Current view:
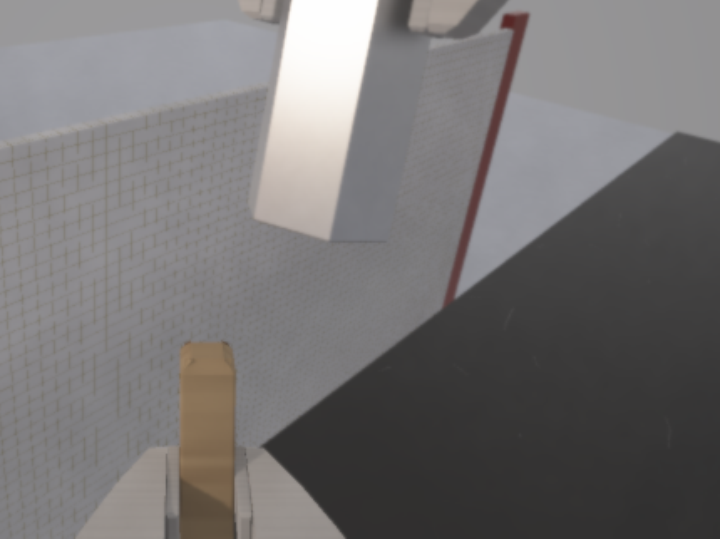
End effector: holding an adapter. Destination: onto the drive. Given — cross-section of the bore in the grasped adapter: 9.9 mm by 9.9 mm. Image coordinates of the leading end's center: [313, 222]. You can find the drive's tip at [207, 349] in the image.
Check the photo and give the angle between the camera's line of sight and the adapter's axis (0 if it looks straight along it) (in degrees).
78°

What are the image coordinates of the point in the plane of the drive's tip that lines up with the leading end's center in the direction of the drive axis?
[306, 410]

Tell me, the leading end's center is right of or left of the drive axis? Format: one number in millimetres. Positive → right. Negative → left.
15.8

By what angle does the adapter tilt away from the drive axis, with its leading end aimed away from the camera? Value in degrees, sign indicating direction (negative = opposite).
-3

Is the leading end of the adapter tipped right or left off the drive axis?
left

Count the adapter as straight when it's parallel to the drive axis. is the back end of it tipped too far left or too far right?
right

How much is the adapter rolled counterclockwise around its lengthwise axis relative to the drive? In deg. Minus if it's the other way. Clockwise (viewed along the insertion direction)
28

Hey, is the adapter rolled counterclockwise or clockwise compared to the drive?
counterclockwise

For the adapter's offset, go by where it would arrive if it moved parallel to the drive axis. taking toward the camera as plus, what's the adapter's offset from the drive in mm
+16.4 mm

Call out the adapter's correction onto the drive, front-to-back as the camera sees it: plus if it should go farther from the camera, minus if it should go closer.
+16.4 mm
